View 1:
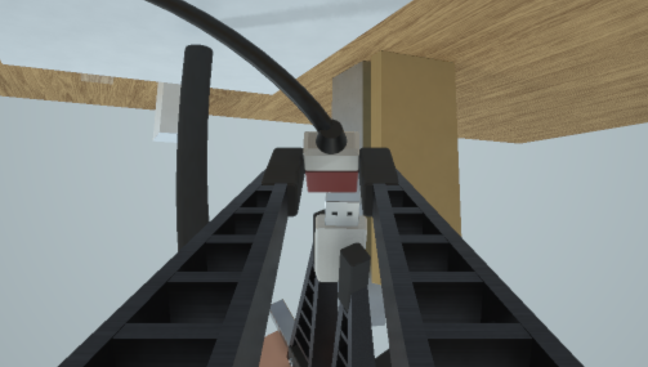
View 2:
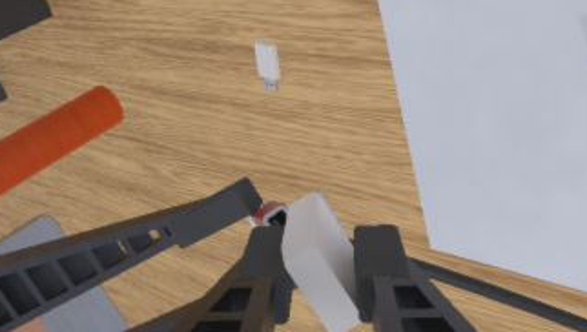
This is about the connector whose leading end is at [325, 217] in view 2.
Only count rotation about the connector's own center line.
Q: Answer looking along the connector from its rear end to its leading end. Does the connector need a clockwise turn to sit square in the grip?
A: yes
